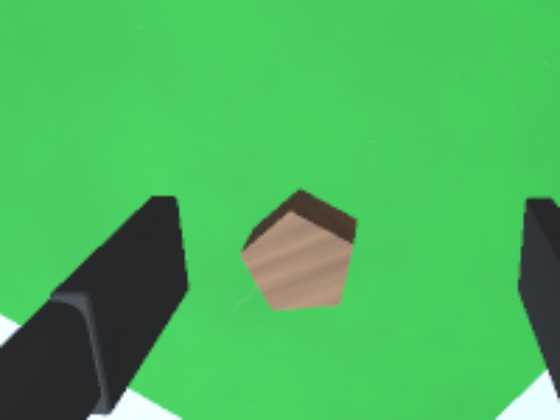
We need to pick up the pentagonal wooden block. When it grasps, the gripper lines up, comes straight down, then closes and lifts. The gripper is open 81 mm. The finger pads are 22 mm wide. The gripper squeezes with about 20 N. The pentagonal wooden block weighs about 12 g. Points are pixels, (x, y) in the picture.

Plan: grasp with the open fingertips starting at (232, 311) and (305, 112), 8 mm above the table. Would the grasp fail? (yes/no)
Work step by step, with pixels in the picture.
Way in: clear.
The fingers overlap it by 12 mm from their tips.
Width at the pads: 33 mm
Once gripped, the pads press on it about 20° from head-on.
Weight: about 12 g
Center of mass: (303, 251), 12 mm horizontally from the middle of where it's gripped
The pads can hold that.
Answer: no
